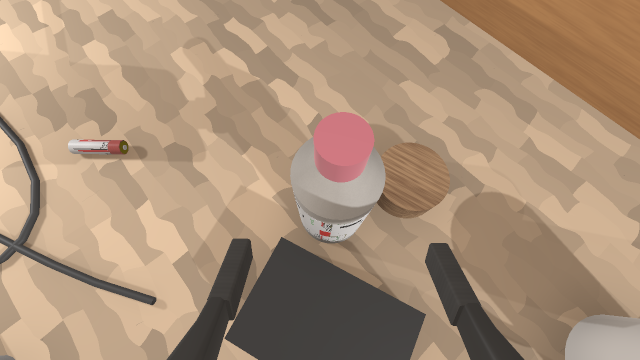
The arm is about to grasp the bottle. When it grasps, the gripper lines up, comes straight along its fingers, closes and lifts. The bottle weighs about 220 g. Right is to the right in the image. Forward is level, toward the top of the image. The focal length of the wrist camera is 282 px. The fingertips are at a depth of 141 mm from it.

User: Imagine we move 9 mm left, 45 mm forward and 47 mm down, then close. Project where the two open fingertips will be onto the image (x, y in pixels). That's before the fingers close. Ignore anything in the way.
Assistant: [259, 191] and [381, 194]

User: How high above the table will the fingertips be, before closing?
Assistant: 69 mm

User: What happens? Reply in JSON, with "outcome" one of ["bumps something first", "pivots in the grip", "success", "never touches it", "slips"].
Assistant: {"outcome": "success"}

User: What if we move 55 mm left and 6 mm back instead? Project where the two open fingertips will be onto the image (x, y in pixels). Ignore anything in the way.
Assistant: [139, 261] and [316, 265]

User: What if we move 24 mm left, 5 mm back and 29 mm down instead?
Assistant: [220, 262] and [369, 266]

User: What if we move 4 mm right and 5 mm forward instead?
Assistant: [260, 238] and [433, 242]

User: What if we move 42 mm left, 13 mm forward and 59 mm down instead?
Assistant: [212, 239] and [334, 242]
